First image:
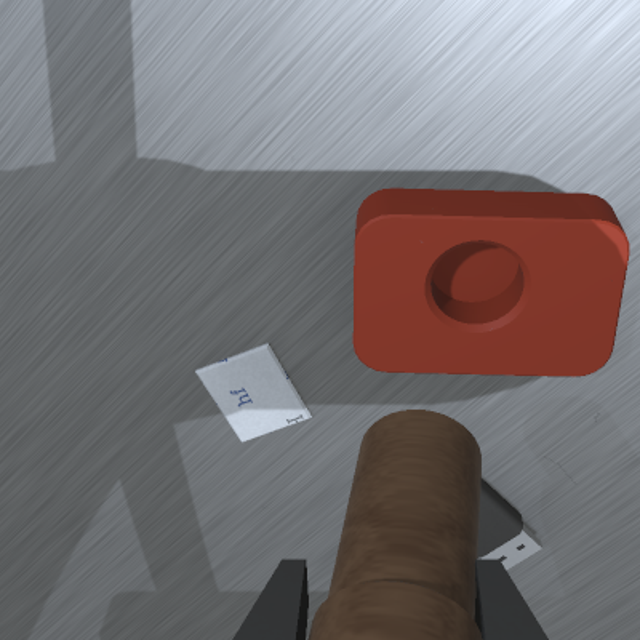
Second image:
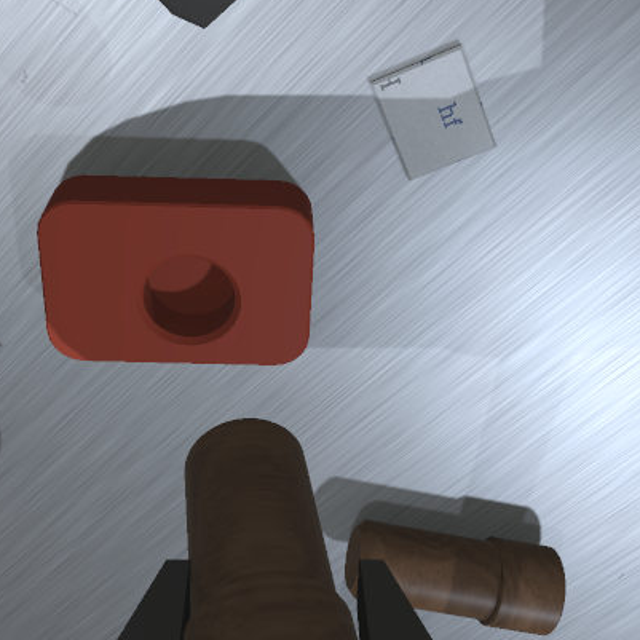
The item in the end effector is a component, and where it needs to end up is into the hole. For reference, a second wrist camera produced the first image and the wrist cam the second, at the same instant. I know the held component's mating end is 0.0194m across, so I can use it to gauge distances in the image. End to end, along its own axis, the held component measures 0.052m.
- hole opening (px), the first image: x=477, y=287
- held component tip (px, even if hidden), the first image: x=421, y=448
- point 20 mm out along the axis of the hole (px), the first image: x=486, y=340
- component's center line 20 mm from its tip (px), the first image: x=409, y=544
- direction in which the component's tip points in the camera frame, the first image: [0.12, -0.50, 0.86]
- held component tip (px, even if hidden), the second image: x=244, y=460
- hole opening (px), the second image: x=188, y=301
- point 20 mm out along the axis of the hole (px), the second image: x=179, y=354
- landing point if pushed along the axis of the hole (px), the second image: x=251, y=299
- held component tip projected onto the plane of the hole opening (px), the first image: x=414, y=289
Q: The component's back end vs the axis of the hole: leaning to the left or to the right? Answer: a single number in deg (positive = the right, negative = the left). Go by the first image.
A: -7
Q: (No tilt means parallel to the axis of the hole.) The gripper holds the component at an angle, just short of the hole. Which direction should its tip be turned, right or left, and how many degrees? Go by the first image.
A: Left, 7 degrees
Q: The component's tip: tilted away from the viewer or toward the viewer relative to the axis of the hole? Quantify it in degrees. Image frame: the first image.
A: 1 degree toward
